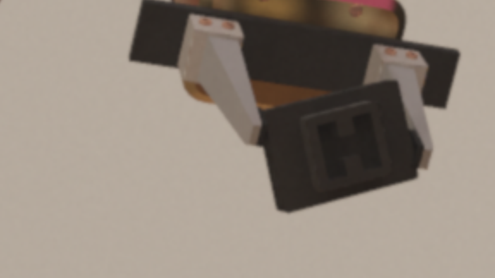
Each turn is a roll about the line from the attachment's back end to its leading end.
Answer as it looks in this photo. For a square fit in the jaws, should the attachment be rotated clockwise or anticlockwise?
clockwise
